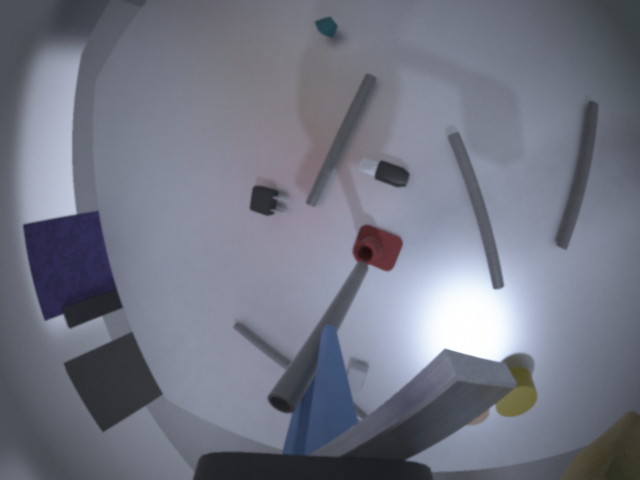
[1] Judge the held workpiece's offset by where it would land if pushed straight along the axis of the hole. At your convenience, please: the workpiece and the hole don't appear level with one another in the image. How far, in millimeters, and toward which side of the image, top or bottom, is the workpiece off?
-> Toward the bottom, 8.2 mm
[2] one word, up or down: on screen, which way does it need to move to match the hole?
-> up
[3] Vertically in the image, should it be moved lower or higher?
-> Higher
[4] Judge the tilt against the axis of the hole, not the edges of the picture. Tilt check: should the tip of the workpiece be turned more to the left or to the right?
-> right
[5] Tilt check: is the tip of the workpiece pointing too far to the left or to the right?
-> left
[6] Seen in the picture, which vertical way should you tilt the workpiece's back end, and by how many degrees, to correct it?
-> Up, 4.3°
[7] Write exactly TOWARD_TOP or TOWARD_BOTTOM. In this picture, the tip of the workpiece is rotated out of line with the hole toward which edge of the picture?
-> TOWARD_TOP
